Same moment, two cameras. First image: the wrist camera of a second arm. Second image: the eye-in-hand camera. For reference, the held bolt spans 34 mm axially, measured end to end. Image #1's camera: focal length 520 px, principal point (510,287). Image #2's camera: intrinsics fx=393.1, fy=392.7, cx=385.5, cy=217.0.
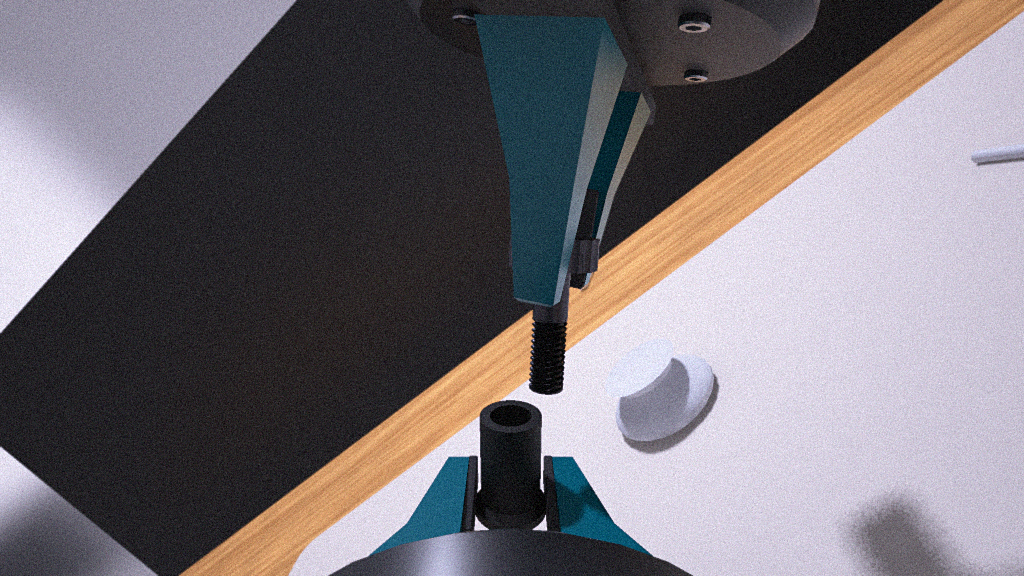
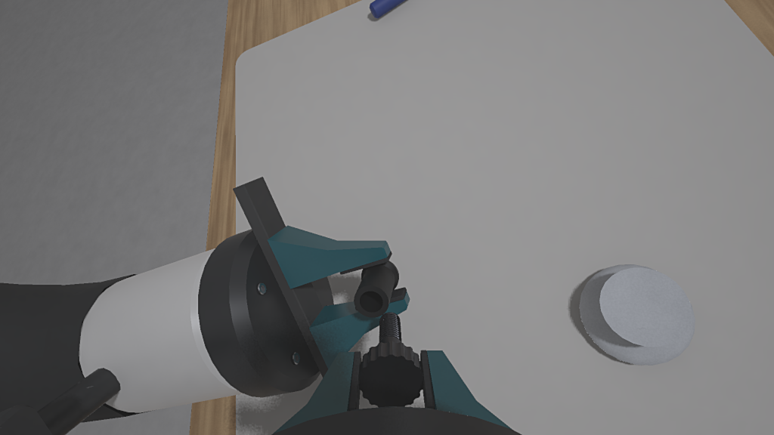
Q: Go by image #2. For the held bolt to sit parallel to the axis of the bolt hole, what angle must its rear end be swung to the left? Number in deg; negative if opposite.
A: 7.4

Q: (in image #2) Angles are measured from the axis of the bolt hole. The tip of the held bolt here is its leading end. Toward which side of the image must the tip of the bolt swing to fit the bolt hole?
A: Right

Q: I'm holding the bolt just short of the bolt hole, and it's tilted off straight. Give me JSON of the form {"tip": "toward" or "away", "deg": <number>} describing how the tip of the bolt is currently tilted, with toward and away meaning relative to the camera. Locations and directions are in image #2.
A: {"tip": "away", "deg": 2.2}

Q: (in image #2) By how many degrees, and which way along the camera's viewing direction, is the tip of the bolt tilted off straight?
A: 2.2° away from the camera

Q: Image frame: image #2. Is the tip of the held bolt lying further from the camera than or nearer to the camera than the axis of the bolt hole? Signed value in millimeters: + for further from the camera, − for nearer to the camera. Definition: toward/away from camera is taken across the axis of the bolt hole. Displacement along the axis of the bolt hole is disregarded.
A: 3

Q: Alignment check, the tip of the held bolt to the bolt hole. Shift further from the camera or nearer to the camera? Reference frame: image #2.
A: Nearer

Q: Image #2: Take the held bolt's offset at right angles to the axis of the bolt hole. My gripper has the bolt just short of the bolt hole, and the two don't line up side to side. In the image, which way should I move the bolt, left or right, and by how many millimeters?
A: Left, 9 mm

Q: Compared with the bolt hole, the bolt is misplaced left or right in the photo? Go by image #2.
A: Right
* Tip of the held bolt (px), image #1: (545,389)
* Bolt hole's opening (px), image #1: (510,415)
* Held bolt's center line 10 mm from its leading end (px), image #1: (548,345)
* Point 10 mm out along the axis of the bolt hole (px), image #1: (510,373)
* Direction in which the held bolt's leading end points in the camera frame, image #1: [-0.05, 0.99, 0.16]
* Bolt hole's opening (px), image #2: (371,301)
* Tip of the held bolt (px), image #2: (389,321)
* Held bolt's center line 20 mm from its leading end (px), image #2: (390,353)
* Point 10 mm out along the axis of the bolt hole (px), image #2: (366,315)
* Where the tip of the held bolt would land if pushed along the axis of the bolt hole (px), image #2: (391,316)
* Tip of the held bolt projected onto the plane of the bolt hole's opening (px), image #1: (545,403)

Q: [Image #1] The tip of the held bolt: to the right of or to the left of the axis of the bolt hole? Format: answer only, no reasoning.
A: Right

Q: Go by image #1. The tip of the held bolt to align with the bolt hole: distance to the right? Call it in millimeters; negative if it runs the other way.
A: -8
